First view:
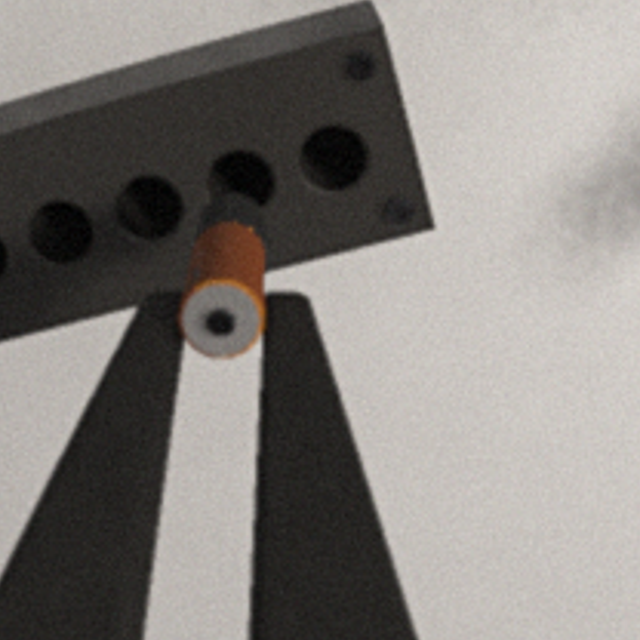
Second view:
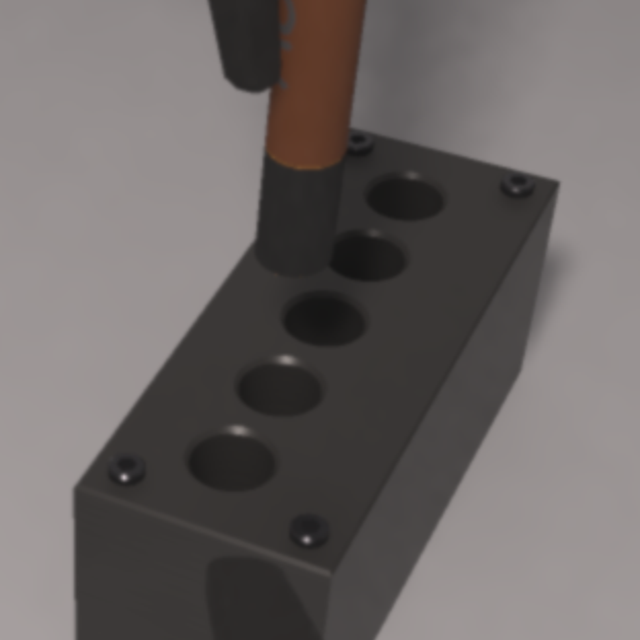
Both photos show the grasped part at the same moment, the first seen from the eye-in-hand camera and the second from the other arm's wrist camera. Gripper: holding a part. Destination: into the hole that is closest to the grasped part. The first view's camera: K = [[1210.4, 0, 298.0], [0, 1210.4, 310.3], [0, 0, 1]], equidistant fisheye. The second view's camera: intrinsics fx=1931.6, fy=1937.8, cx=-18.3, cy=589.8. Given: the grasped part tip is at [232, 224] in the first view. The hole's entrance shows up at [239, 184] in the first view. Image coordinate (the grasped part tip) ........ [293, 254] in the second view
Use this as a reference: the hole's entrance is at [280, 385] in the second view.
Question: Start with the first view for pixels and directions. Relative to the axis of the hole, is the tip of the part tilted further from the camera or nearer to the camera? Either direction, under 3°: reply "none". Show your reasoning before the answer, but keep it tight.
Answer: If it were straight, the part would be seen about 18° from end-on
It's seen about 16° from end-on
Its back end leans 18 - 16 = 2° nearer to the camera, so its tip points further from the camera
So: none
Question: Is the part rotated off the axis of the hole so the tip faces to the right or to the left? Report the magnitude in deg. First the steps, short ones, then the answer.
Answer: Tip at [232, 224]
30 mm back along its center line: [225, 284]
If it were straight, that would be at [221, 292]
The difference has a component of 2.8 px to the right
At about 7.45 px/mm, that's 2.8 / 7.45 = 0.4 mm
Its back end leans asin(0.4 / 30) = 1° that way, so its tip points to the left
So: 1° left
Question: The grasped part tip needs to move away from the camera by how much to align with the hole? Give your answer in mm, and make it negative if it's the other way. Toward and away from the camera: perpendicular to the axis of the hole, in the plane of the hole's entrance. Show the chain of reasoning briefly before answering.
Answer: The first view: tip at [232, 224], hole at [239, 184]
The second view: tip at [293, 254], hole at [280, 385]
Let g be the gap along the axis, d the offset away from the first view's camera, and s the offset to the right in the first view
s ≈ -0.1 mm
In the first view it looks 6.3 mm out along the axis: 0.28 g + 0.96 d = 6.3
In the second view it looks 17.7 mm out along the axis: 0.76 g + 0.46 d - 0.46 s = 17.7
Solving: g = 23.4 mm, d = -0.3 mm
So: 0.3
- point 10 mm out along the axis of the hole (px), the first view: [236, 201]
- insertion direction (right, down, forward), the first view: [0.00, -0.37, 0.93]
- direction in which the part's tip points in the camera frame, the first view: [-0.02, -0.34, 0.94]
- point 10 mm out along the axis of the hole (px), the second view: [285, 331]
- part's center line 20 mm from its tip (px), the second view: [307, 130]
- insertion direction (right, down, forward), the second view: [0.04, 0.68, 0.73]
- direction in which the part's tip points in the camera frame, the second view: [0.03, 0.65, 0.76]
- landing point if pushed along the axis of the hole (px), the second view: [281, 386]
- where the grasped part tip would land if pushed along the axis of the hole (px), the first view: [239, 184]
